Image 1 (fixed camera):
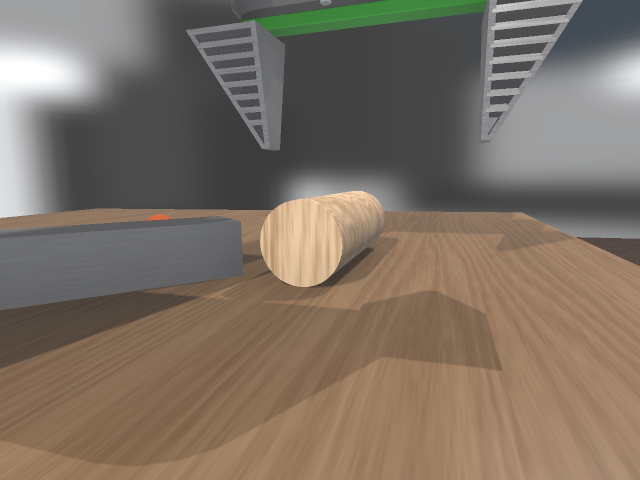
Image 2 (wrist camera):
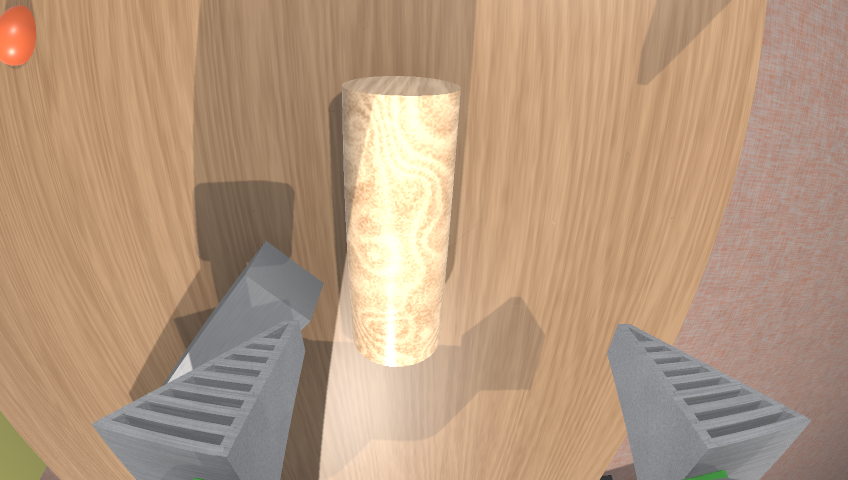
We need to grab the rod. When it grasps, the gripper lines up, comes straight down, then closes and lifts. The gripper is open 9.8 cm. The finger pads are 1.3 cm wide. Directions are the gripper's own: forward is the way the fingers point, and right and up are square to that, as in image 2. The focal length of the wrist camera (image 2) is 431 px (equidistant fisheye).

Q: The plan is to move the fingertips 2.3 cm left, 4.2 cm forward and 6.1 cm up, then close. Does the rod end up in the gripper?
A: Yes.

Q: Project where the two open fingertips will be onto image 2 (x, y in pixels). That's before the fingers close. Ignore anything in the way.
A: (250, 108) and (544, 110)
